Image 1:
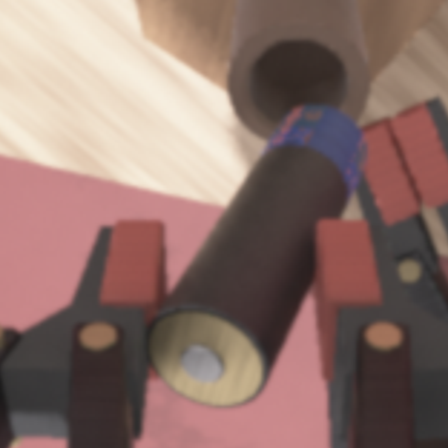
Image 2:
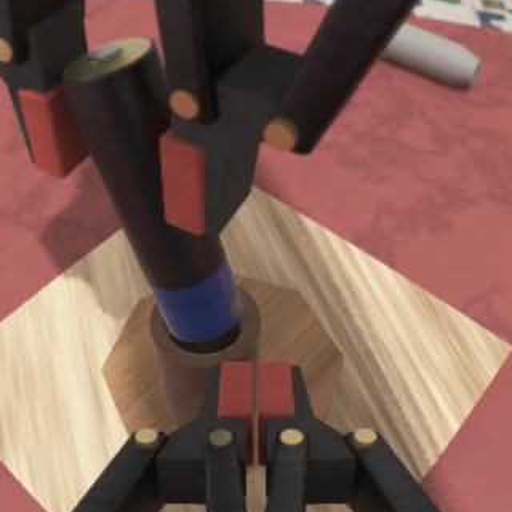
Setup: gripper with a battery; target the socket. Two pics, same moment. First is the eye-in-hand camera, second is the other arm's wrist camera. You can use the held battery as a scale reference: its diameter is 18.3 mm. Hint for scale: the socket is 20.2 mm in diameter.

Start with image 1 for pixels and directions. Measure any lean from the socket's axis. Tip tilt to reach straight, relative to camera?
3° toward the camera.

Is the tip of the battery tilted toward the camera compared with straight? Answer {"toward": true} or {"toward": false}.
{"toward": false}

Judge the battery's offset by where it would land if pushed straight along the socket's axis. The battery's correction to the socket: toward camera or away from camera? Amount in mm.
Toward camera, 6.6 mm.

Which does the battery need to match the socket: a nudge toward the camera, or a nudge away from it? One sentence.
It needs a nudge toward the camera.

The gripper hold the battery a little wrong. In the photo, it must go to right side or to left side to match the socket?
Left side

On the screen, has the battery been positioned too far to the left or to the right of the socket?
It has been positioned too far to the right.

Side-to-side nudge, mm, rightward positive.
-4.0 mm

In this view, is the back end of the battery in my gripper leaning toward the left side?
Yes
